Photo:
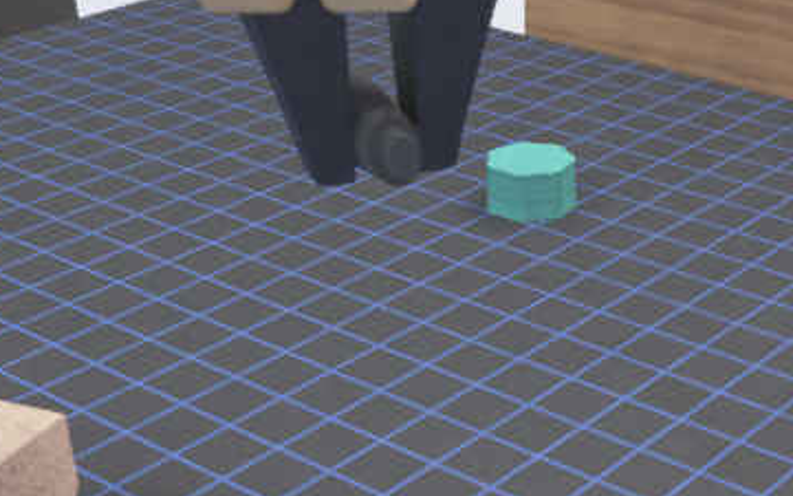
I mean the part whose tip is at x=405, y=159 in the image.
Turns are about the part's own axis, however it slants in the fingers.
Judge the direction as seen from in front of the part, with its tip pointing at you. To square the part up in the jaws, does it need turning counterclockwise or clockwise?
clockwise
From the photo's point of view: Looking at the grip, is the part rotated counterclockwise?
yes
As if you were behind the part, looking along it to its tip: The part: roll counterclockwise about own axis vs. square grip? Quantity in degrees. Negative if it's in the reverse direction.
-8.4
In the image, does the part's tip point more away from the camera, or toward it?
toward
